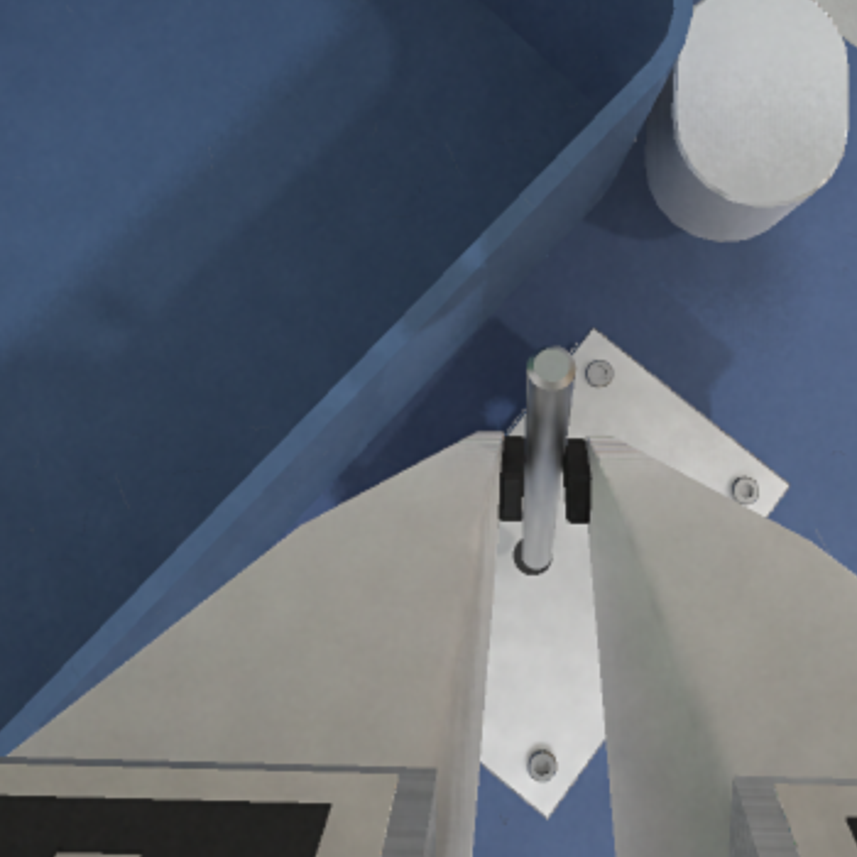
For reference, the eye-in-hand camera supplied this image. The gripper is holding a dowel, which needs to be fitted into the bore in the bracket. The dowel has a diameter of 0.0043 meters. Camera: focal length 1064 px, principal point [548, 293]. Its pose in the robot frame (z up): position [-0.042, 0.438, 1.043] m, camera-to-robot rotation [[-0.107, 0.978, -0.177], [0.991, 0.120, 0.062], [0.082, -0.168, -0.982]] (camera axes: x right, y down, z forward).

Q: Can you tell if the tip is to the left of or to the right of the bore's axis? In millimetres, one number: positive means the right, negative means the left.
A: 0
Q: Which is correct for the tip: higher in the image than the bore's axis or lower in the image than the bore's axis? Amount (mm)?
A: 1 mm higher
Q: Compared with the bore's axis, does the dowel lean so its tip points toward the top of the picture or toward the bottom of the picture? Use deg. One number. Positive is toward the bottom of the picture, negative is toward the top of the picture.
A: +17
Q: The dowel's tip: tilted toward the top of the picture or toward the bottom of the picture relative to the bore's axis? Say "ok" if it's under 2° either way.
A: down
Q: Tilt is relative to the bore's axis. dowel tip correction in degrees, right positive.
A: -3
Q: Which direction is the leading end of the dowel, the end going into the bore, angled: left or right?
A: right
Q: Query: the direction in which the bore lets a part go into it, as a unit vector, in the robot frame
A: [0.00, 0.00, -1.00]
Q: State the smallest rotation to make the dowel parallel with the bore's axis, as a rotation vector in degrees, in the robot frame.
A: [-5, 17, 0]
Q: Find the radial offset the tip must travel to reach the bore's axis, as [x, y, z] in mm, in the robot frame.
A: [0.5, 0.0, 0.0]
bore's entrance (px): [533, 555]
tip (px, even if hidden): [536, 555]
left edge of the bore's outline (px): [513, 555]
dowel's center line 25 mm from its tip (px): [540, 507]
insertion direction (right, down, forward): [-0.08, 0.17, 0.98]
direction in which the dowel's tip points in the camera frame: [-0.03, 0.46, 0.89]
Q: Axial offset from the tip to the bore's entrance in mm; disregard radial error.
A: Can't tell exactly when looking along the axis: probably 0 to 17 mm. A look from the side would settle it.
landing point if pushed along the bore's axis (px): [533, 551]
